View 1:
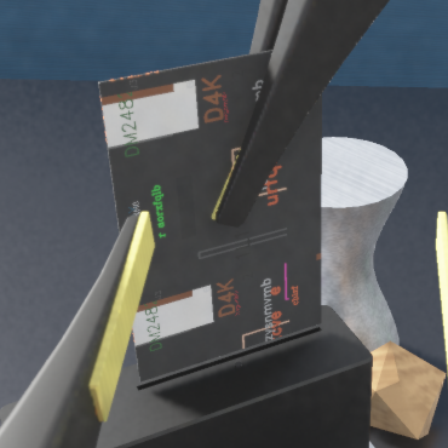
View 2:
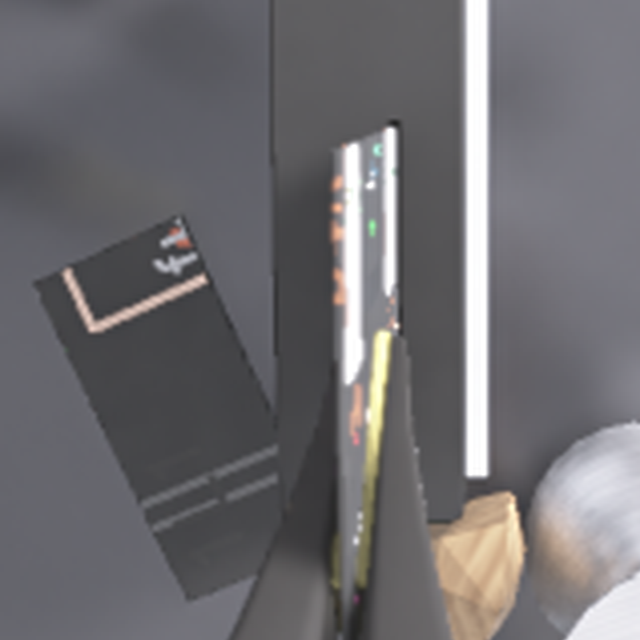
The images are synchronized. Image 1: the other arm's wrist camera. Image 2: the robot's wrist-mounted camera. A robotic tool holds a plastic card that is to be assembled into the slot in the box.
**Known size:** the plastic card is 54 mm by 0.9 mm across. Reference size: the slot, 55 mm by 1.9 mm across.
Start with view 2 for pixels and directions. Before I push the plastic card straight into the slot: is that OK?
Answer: Yes. It's lined up and straight, so guide it straight in.
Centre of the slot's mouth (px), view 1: [233, 357]
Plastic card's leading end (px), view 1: [234, 351]
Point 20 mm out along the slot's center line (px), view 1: [229, 299]
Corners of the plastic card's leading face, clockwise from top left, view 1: [144, 379], [315, 323], [317, 325], [145, 381]
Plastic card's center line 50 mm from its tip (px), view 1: [224, 196]
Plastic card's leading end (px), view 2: [394, 307]
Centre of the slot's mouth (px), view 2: [395, 302]
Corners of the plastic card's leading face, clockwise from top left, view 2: [390, 136], [396, 136], [399, 471], [393, 471]
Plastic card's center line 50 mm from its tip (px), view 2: [370, 373]
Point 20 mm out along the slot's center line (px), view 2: [387, 323]
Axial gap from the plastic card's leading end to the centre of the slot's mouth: 2.1 mm
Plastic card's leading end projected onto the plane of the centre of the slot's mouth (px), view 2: [395, 305]
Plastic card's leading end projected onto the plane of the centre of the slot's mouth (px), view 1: [234, 356]

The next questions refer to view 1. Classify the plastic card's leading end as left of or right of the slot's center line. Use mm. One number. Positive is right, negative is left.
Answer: +0.4
